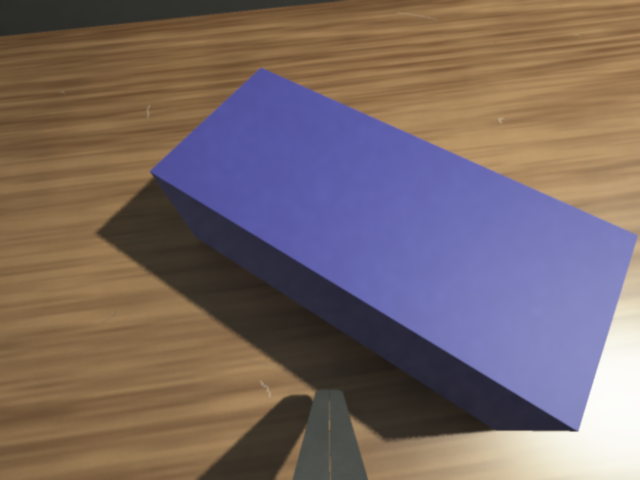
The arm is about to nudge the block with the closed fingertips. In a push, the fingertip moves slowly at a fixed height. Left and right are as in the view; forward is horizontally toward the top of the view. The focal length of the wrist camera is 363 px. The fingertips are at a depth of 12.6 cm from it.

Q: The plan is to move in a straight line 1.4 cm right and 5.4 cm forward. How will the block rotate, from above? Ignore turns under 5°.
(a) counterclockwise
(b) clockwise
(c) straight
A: c

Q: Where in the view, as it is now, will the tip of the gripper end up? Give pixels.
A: (360, 254)
